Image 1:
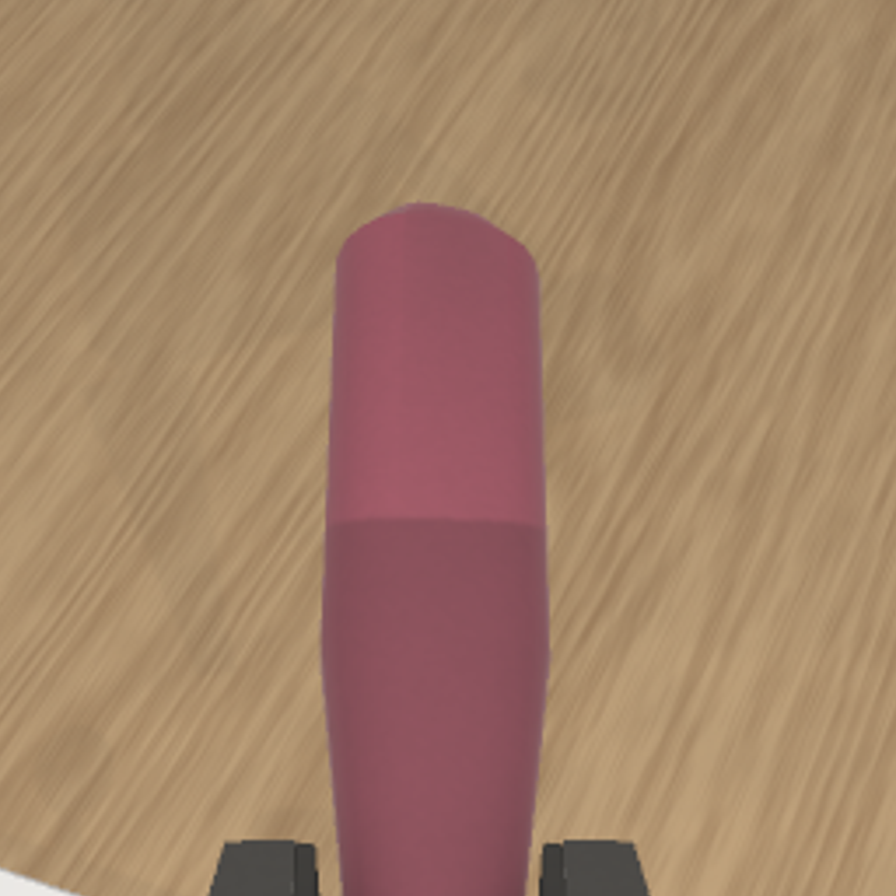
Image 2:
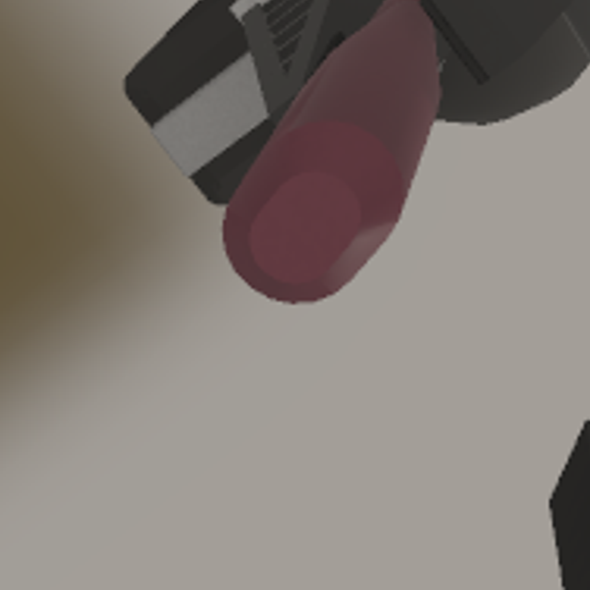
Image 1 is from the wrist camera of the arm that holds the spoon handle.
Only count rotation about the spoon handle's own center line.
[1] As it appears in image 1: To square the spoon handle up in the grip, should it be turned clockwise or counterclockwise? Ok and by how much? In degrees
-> Counterclockwise, 14 degrees

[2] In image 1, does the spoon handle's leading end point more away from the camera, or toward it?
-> Away

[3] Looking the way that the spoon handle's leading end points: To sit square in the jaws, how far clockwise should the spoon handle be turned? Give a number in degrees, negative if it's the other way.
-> -14
